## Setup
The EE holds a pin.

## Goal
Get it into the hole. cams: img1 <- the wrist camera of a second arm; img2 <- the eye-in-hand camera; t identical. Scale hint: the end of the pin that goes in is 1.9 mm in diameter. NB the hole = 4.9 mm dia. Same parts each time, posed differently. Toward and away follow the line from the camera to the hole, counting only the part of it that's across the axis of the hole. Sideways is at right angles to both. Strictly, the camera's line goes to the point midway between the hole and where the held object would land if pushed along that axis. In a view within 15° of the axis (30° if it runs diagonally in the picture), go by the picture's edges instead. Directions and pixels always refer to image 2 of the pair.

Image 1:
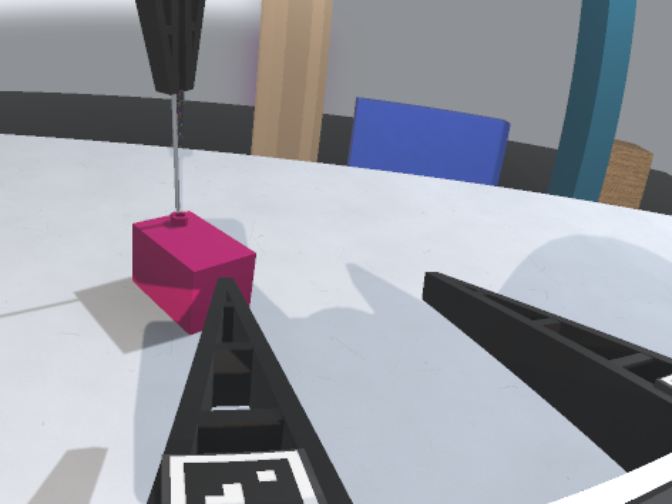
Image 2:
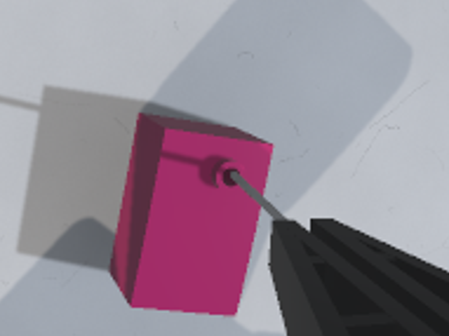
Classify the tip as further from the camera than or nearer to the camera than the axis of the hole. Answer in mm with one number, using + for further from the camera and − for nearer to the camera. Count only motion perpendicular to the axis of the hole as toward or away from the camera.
-0.6
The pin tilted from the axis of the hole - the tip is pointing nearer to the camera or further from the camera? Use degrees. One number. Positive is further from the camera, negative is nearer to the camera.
5
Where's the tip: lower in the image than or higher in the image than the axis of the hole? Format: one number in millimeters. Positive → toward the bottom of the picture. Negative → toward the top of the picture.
-1.0
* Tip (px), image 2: (231, 172)
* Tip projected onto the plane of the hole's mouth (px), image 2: (231, 172)

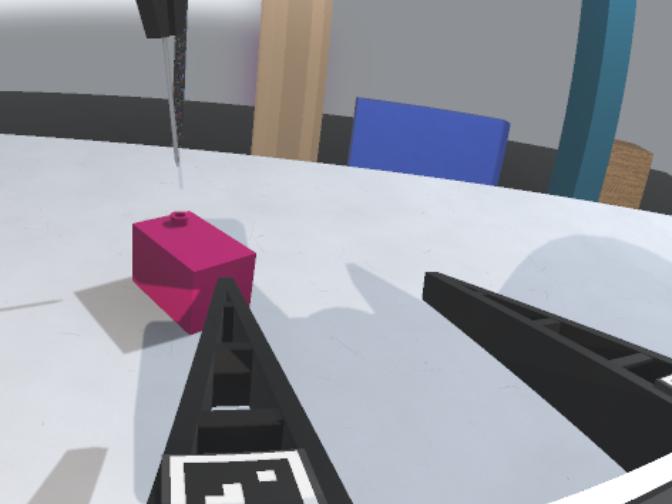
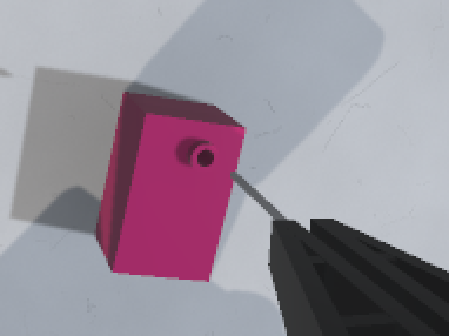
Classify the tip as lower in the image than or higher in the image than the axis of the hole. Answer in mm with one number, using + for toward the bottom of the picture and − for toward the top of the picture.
-2.4
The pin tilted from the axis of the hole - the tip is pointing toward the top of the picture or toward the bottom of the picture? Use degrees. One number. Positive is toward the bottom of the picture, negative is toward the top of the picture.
5
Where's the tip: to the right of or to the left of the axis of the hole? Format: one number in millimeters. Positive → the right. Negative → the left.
0.0
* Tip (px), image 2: (231, 172)
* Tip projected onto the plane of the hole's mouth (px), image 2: (206, 149)

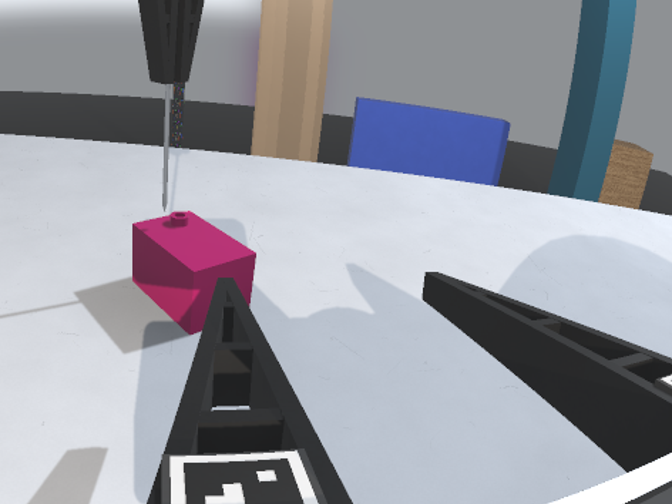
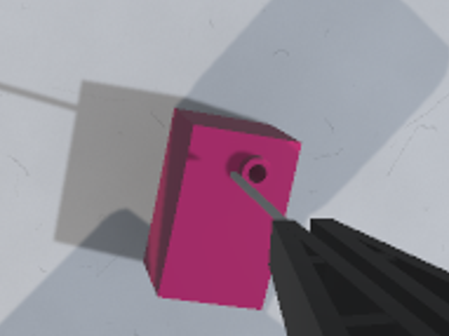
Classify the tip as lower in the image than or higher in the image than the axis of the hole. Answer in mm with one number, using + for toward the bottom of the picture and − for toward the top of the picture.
-1.1
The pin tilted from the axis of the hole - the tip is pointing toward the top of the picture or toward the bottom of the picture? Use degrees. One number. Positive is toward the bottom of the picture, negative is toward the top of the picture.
0
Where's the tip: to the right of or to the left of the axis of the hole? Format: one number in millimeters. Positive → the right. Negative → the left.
-7.7
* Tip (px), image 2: (231, 172)
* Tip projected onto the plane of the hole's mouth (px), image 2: (228, 169)

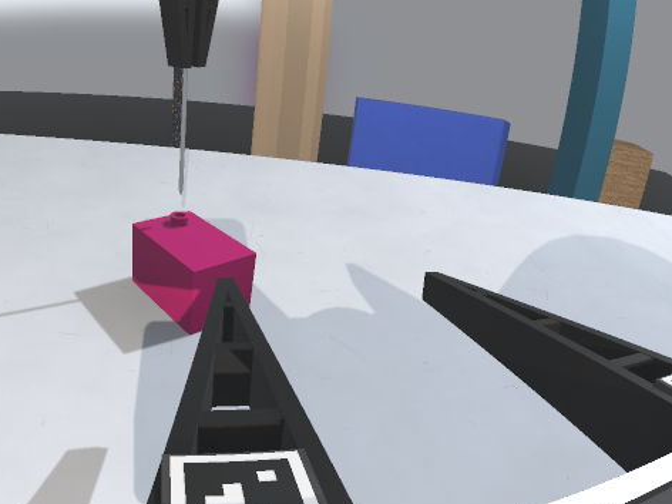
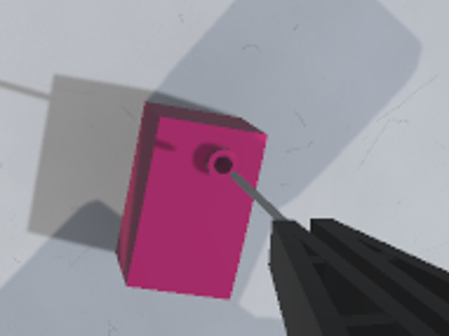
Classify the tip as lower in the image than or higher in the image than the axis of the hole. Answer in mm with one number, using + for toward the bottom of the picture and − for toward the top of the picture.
0.0
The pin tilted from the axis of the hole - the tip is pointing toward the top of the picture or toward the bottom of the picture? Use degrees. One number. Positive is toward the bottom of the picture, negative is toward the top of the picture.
0
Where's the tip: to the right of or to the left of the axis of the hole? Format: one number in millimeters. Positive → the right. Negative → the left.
0.0
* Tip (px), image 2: (231, 172)
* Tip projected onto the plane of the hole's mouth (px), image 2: (223, 164)
